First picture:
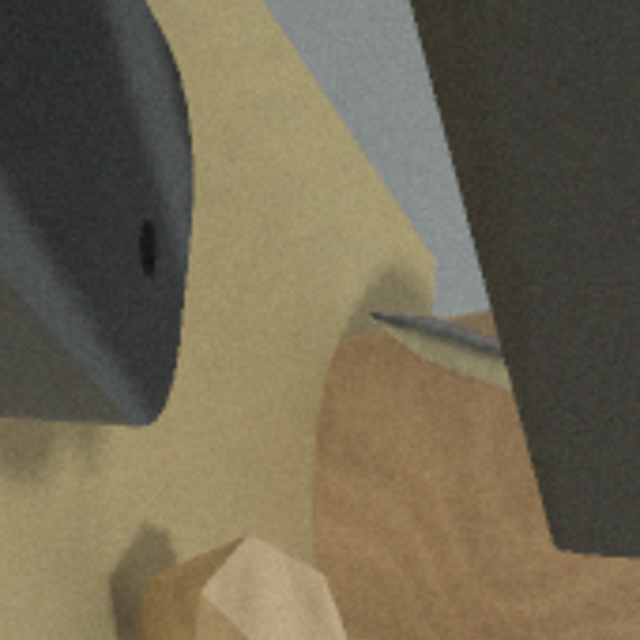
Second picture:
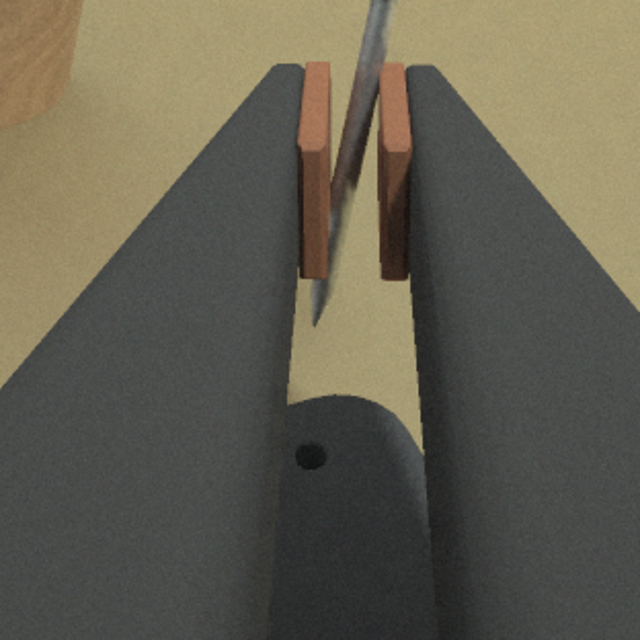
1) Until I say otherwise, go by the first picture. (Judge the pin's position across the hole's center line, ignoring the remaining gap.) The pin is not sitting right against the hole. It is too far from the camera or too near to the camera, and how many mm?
Too far from the camera, by 2.4 mm.

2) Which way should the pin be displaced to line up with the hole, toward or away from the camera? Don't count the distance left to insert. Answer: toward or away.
toward

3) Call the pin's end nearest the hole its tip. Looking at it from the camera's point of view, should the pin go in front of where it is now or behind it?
front

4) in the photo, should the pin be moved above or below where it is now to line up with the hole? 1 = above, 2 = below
1

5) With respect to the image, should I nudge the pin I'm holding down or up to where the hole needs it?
up

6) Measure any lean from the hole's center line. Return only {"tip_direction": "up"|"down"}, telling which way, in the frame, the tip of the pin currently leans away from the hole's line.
{"tip_direction": "up"}

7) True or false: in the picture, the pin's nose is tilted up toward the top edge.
True

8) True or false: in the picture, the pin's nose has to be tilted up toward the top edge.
False
